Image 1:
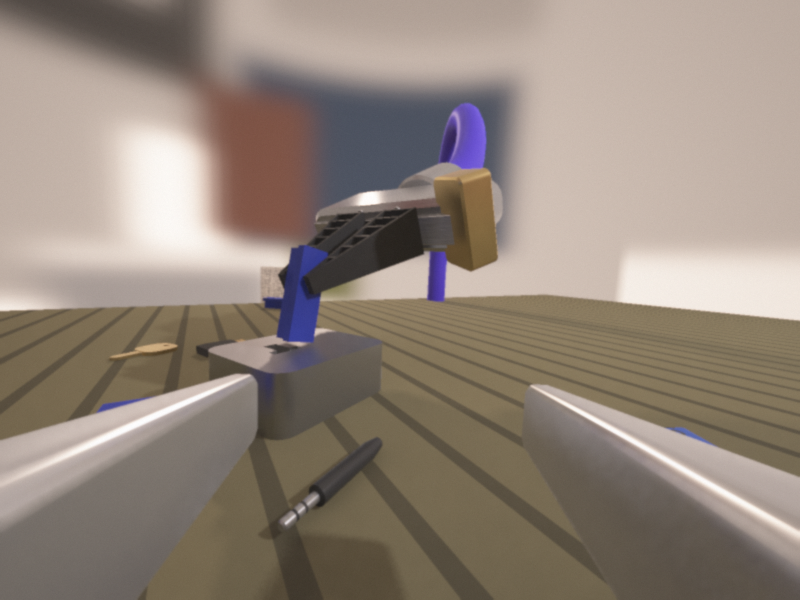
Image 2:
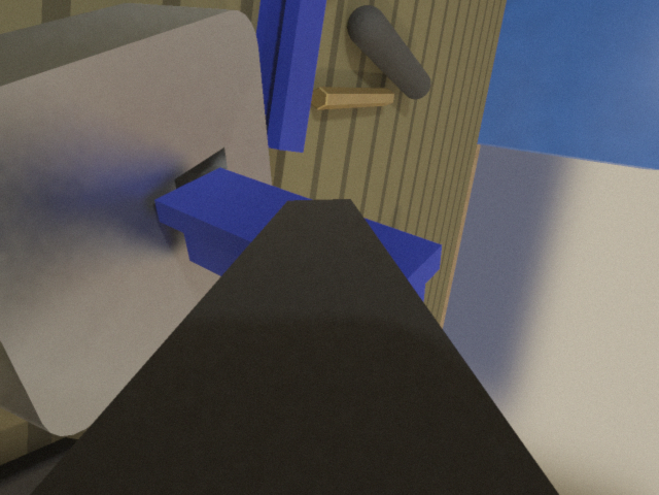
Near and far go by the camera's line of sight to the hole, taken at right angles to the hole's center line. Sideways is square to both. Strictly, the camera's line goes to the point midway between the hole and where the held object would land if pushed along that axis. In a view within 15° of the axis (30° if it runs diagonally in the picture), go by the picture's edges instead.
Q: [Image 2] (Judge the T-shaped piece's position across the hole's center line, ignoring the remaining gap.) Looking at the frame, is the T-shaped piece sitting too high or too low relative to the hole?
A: Too low
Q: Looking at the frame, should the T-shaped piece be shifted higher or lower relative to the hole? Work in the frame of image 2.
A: Higher
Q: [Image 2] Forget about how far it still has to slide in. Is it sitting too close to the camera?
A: Yes
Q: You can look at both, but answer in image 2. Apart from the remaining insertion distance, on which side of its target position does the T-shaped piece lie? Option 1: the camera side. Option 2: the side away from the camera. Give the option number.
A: 1
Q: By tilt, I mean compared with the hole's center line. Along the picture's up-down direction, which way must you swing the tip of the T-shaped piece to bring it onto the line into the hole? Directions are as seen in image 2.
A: Downward
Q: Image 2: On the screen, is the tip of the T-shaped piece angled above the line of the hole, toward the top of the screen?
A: Yes
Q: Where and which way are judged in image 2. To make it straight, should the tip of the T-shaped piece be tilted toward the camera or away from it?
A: The tip should be tilted 9° toward the camera.
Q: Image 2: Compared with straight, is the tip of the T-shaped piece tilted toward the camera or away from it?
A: The tip is tilted 9° away from the camera.
